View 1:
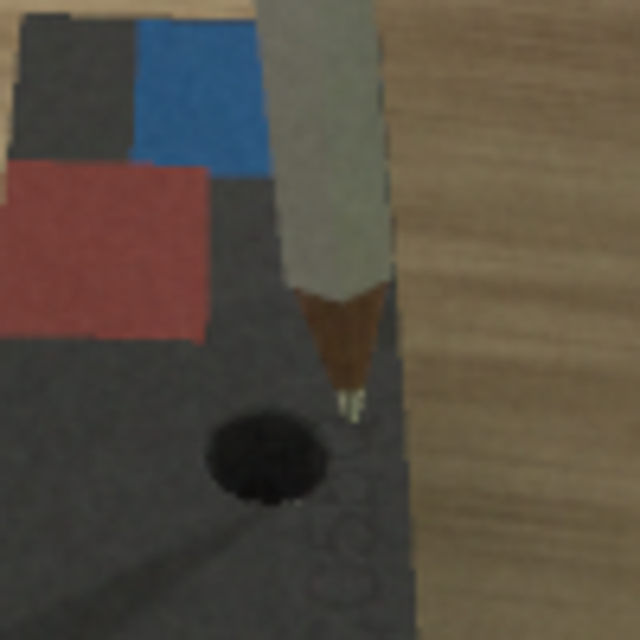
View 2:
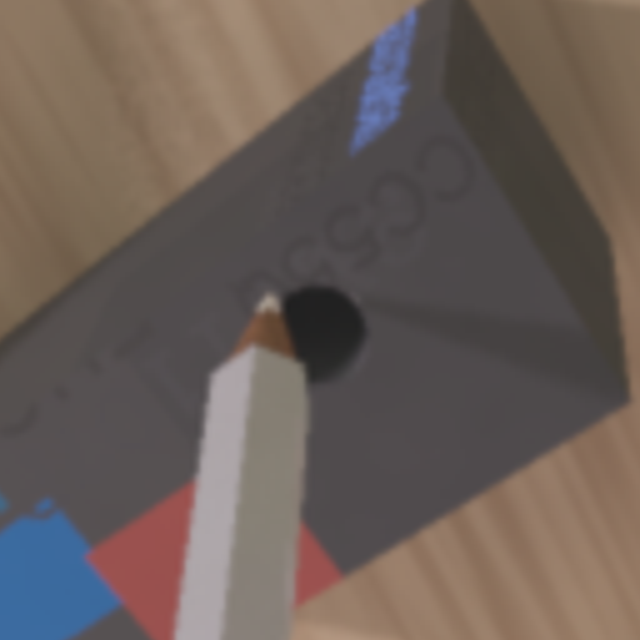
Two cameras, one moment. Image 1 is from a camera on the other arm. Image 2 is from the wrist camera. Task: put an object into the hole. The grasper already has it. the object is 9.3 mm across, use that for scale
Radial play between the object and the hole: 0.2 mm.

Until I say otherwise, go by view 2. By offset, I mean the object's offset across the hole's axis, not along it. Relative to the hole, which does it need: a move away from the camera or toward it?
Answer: away

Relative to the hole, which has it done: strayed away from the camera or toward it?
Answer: toward

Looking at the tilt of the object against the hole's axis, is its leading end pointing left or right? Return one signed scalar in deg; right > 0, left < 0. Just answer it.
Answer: -5

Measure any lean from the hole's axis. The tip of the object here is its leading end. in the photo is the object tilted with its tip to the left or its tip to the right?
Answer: left

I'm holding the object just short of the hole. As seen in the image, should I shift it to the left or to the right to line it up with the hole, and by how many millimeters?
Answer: To the right, 5 mm

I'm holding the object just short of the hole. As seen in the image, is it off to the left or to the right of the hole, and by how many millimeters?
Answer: To the left, 5 mm

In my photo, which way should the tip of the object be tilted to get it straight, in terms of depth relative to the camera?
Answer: Away from the camera
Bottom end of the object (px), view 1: (351, 419)
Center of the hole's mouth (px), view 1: (266, 454)
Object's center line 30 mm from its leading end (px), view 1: (326, 120)
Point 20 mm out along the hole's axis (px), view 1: (281, 275)
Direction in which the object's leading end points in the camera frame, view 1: [0.12, 0.70, 0.71]
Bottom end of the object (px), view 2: (270, 299)
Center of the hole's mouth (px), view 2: (316, 336)
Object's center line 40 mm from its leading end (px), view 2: (244, 546)
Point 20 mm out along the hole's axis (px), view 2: (298, 420)
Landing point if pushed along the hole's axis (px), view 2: (275, 284)
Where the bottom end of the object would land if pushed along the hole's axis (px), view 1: (347, 453)
